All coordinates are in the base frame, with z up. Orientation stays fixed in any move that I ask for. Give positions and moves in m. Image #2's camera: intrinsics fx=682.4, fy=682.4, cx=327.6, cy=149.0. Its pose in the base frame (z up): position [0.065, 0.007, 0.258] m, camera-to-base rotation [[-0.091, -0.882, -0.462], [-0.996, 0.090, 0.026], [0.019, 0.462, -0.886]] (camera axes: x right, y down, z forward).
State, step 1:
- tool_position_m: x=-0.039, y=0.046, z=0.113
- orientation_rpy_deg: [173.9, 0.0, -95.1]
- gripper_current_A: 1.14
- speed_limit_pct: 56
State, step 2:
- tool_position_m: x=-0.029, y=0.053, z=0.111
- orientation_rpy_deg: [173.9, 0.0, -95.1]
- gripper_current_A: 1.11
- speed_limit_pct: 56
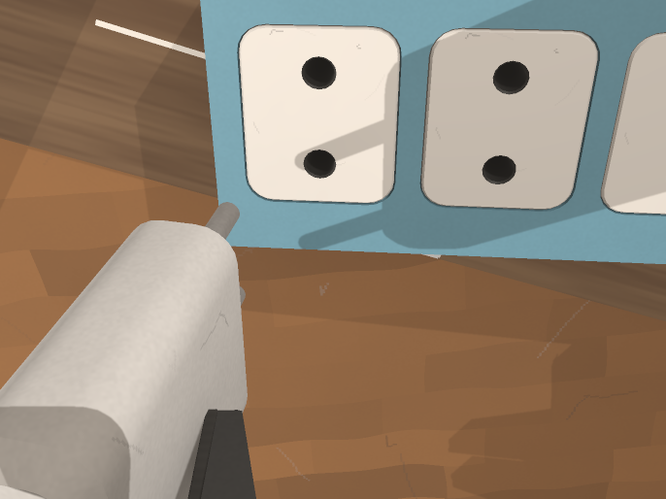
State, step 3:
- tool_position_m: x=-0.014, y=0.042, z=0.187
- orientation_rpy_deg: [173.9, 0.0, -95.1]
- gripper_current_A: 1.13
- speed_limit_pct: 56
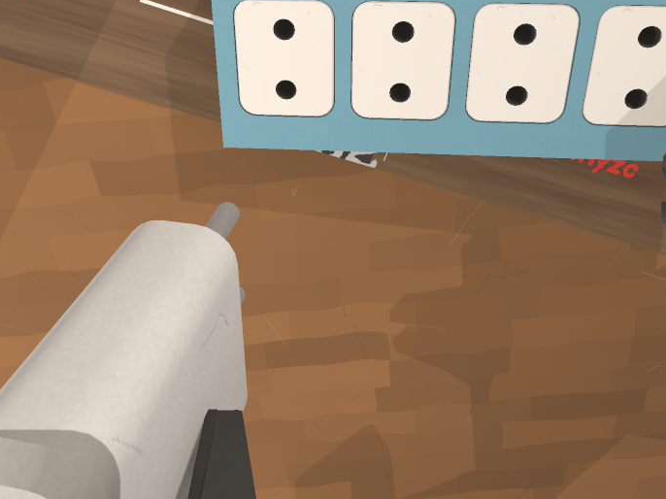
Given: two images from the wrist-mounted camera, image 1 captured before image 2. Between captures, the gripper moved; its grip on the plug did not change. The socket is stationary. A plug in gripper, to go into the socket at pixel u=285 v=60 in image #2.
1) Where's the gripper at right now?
x=-0.014, y=0.042, z=0.187
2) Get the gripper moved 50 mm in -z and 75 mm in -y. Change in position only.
x=0.000, y=-0.075, z=-0.050
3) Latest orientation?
[173.9, 0.0, -95.1]
